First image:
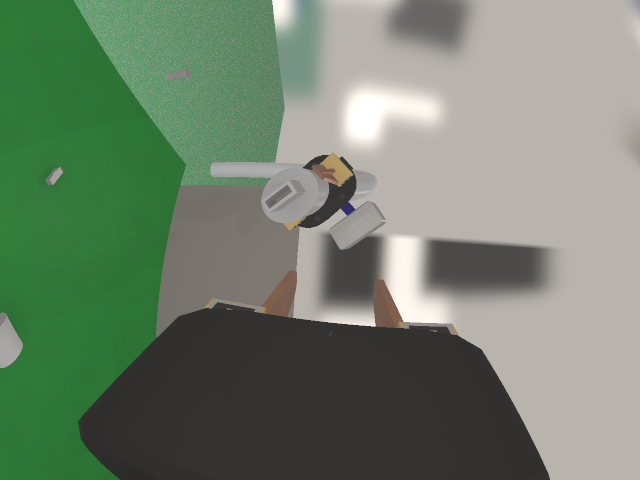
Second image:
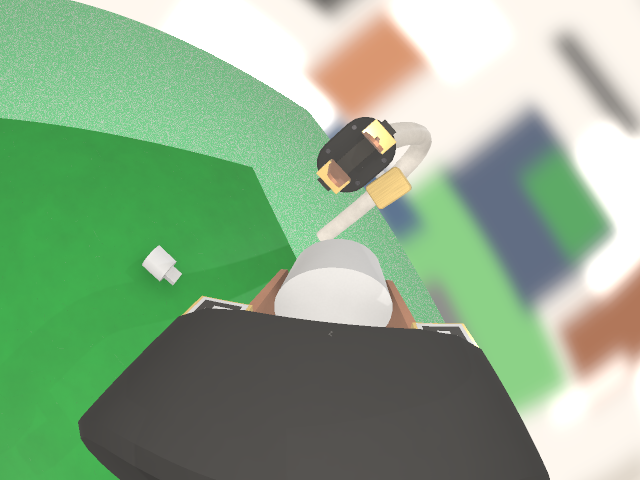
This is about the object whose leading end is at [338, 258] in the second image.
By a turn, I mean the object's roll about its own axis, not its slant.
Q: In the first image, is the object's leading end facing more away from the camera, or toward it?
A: Toward
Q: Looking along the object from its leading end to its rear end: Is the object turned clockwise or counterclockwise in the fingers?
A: Clockwise
